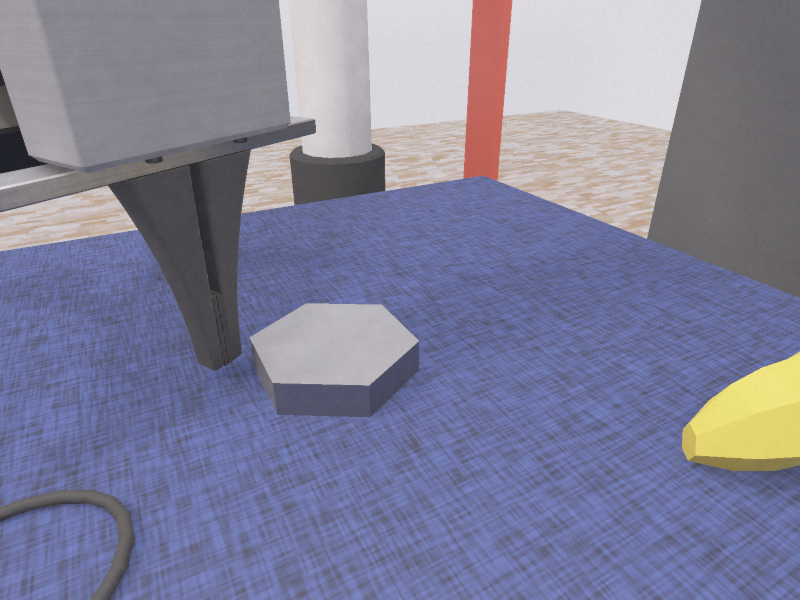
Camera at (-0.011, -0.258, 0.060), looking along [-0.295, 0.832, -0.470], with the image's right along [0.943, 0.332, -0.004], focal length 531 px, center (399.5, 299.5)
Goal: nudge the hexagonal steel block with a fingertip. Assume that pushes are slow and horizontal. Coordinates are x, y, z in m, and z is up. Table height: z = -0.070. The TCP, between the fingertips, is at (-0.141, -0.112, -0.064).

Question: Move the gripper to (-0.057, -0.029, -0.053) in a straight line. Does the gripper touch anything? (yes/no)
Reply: yes
